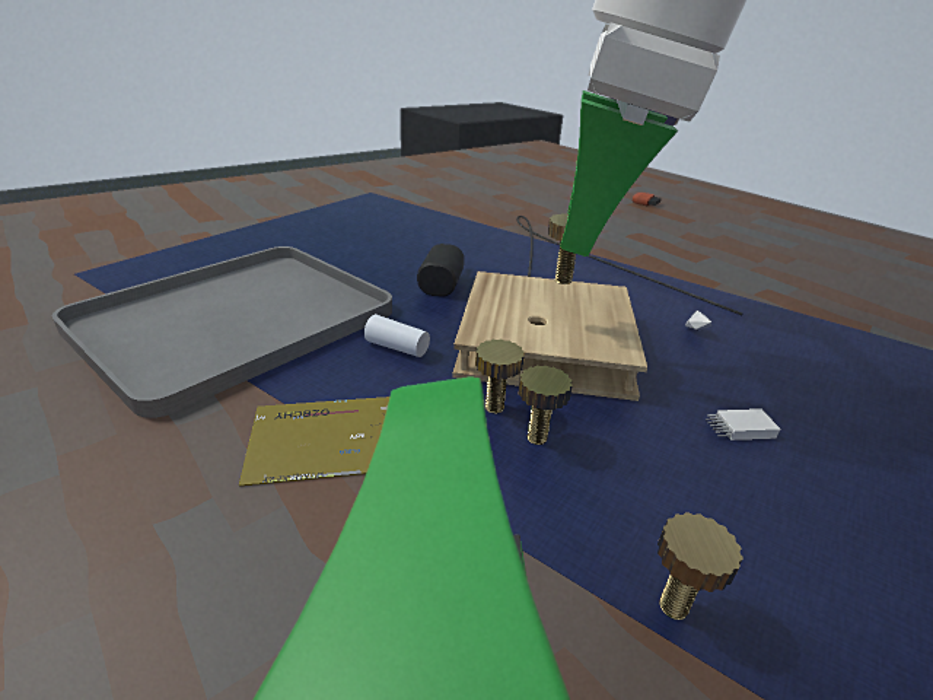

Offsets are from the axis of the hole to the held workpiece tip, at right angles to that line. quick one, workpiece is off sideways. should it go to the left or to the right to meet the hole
to the left

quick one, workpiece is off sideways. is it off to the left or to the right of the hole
to the right
